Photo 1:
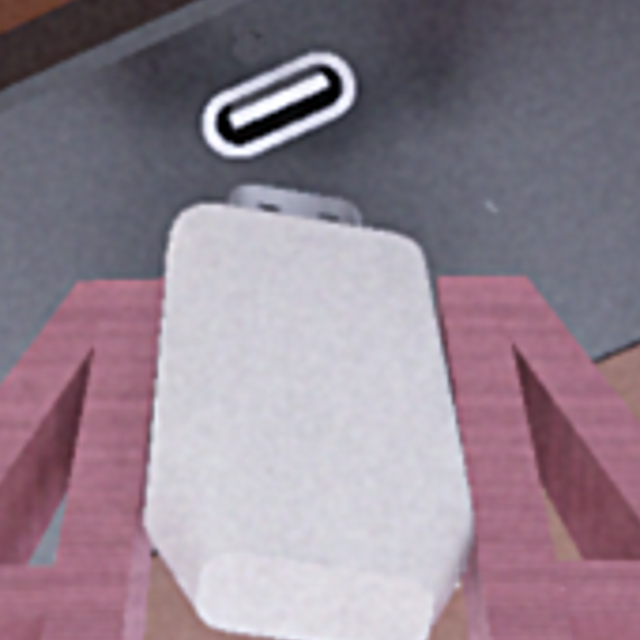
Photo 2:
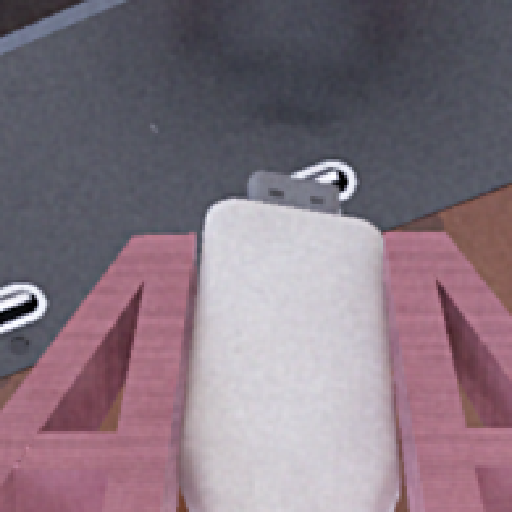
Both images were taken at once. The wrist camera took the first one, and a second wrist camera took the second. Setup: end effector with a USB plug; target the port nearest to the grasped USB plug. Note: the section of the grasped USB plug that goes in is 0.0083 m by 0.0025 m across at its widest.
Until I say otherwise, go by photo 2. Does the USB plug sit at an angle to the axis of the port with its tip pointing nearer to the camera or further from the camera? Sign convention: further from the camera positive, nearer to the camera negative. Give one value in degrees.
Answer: 0

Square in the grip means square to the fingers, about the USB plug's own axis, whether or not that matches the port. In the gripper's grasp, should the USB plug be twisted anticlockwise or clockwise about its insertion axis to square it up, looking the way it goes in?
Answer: Anticlockwise

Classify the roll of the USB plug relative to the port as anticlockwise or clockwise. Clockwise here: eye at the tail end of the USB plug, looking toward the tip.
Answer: Clockwise

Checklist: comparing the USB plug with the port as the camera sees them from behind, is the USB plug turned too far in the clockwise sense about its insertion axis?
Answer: Yes

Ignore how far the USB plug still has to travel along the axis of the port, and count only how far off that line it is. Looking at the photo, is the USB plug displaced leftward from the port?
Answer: Yes

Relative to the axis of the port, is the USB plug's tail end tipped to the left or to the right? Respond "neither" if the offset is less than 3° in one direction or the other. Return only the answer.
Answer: neither

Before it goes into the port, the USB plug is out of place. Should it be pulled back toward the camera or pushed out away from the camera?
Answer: Pushed out

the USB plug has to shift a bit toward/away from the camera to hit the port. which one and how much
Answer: away, 4.6 mm

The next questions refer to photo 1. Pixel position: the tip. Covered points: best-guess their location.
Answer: (293, 209)

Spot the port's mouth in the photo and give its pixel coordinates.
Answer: (278, 105)

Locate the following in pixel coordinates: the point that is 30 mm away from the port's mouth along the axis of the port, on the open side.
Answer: (280, 325)

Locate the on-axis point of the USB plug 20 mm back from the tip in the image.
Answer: (302, 368)

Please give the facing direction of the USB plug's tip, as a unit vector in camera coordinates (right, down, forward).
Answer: [-0.02, -0.21, 0.98]

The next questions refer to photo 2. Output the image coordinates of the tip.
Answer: (294, 186)

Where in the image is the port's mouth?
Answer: (303, 192)

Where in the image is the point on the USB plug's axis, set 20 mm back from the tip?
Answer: (291, 336)

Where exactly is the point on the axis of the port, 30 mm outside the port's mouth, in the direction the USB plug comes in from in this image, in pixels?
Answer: (306, 423)

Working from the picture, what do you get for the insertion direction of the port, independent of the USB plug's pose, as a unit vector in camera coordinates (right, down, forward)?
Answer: [0.01, -0.38, 0.92]

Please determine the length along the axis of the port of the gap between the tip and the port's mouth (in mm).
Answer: 5.8

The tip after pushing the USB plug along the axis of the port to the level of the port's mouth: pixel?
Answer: (294, 151)

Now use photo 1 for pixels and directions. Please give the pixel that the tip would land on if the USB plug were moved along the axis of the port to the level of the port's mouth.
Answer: (292, 171)
